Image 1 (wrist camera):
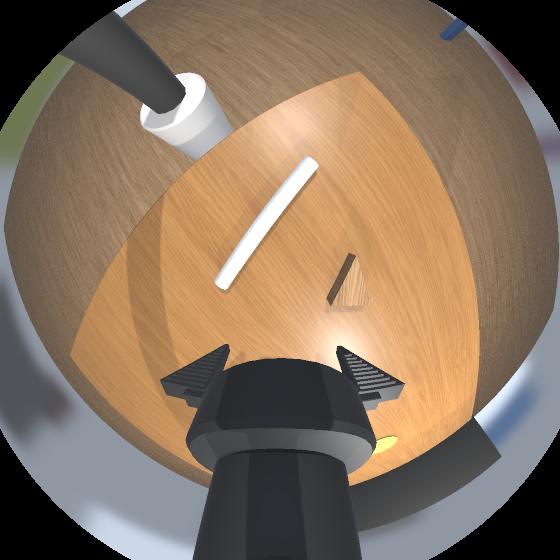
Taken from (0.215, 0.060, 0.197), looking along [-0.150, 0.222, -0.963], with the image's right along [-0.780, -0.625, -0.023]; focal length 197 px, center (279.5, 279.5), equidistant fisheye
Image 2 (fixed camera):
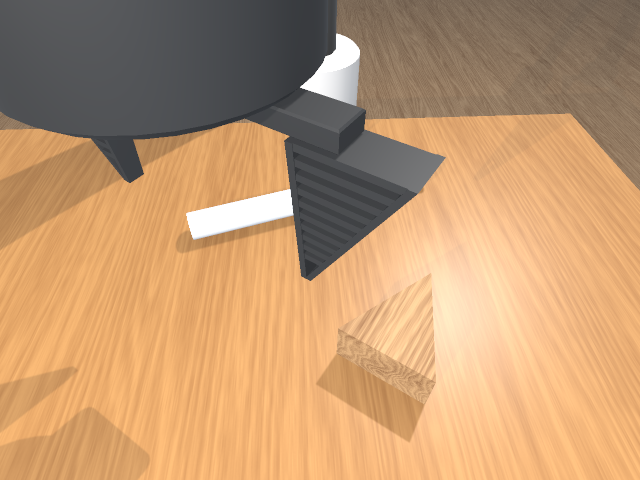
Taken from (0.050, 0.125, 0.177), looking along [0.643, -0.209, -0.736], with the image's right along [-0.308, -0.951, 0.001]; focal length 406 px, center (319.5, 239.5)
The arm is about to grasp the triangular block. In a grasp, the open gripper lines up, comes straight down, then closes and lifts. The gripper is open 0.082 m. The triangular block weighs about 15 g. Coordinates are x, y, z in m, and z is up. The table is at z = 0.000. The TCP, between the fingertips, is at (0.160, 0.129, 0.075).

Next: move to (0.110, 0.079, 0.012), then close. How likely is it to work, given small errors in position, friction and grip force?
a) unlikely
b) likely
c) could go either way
c

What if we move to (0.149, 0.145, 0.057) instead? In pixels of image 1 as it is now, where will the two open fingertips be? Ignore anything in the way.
(235, 353) and (327, 354)

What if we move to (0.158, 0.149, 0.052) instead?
(227, 348) and (317, 350)

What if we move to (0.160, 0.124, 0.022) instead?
(245, 314) and (327, 315)

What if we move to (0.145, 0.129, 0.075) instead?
(245, 358) and (349, 358)
